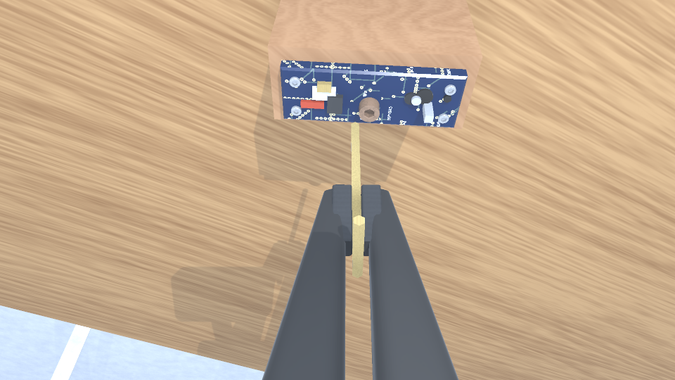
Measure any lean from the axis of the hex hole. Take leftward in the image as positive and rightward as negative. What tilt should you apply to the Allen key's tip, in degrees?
-2°
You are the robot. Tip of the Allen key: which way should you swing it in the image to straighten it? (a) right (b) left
a
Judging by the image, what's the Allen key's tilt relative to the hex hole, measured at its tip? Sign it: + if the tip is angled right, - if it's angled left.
-2°
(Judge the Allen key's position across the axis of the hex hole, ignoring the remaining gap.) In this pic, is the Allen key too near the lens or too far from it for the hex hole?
Too far
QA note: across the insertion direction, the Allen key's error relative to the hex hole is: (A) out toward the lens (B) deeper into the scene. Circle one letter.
B
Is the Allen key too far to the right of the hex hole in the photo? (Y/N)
N
